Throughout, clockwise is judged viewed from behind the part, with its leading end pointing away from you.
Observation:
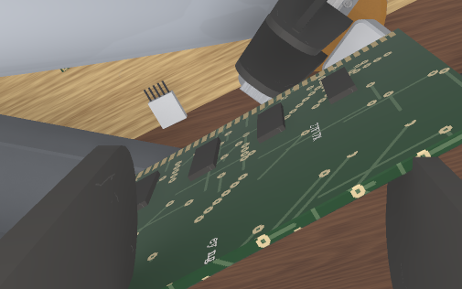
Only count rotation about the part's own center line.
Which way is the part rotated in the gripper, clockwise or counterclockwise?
Counterclockwise
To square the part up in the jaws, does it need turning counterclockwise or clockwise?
Clockwise
